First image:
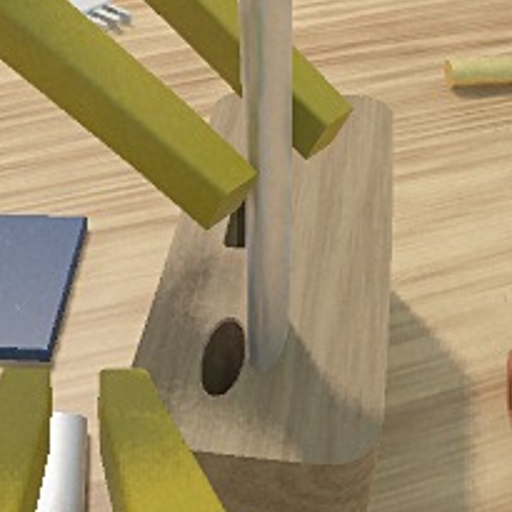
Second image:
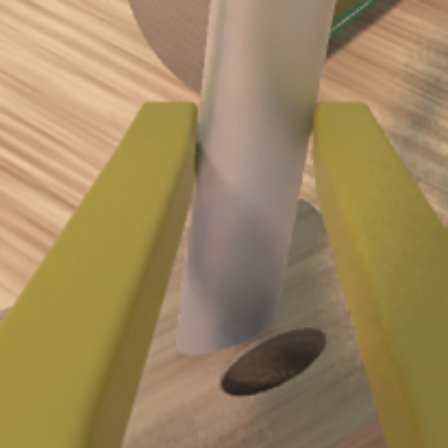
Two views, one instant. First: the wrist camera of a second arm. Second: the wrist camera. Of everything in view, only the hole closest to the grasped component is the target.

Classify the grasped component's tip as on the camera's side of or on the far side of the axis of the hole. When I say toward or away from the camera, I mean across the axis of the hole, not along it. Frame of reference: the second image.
Far side
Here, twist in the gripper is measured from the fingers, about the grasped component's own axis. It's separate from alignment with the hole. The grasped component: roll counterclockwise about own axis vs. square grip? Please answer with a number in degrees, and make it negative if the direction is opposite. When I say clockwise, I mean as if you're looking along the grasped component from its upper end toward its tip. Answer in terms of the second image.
28.6
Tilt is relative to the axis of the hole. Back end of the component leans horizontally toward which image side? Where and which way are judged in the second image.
Right
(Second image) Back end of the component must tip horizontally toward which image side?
Left
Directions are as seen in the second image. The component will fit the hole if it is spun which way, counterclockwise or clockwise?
counterclockwise
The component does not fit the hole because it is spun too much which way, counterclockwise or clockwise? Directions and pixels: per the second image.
clockwise
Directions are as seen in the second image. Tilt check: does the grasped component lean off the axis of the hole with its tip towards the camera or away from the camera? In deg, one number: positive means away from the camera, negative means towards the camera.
-2.9
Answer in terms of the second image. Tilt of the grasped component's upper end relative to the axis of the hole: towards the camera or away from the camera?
Away
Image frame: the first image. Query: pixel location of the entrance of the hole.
(223, 355)
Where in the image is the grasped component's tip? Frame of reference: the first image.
(268, 336)
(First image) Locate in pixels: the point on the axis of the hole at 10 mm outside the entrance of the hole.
(222, 323)
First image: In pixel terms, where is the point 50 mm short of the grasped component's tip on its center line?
(269, 159)
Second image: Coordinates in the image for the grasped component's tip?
(227, 329)
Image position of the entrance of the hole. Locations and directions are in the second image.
(275, 359)
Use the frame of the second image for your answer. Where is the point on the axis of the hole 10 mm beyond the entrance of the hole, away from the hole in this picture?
(278, 330)
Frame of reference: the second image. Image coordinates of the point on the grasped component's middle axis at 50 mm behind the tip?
(253, 150)
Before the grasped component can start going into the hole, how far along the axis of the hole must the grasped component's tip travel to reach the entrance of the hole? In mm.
1.7 mm
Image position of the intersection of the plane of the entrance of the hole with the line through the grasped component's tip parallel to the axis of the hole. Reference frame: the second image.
(227, 334)
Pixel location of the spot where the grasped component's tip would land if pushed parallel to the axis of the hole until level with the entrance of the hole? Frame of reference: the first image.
(268, 341)
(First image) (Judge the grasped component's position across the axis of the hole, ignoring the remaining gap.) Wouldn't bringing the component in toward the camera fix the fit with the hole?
Yes
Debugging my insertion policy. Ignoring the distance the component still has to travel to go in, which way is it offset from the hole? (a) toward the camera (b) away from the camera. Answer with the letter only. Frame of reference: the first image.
b
